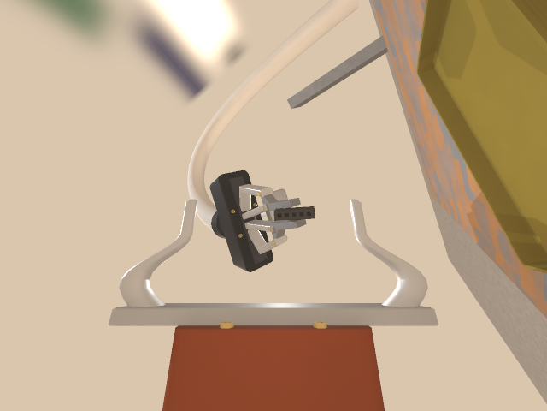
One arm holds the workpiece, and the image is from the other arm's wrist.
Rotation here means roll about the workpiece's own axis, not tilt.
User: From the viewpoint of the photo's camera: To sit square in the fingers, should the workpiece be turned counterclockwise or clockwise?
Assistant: counterclockwise
